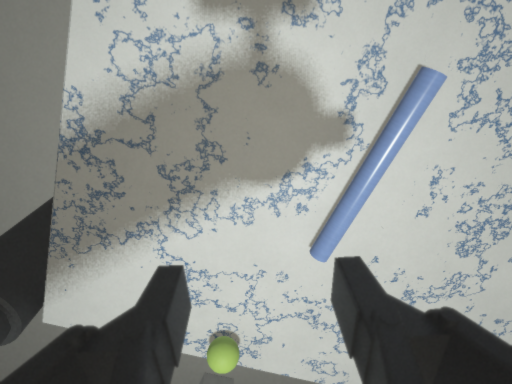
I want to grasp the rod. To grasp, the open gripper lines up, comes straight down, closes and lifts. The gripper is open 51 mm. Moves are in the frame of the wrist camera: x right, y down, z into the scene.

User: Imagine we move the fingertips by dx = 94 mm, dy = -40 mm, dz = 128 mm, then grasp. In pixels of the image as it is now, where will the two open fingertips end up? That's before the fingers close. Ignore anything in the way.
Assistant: [343, 183] and [406, 180]

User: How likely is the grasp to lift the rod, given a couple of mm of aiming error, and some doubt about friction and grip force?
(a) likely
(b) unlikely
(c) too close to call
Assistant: b
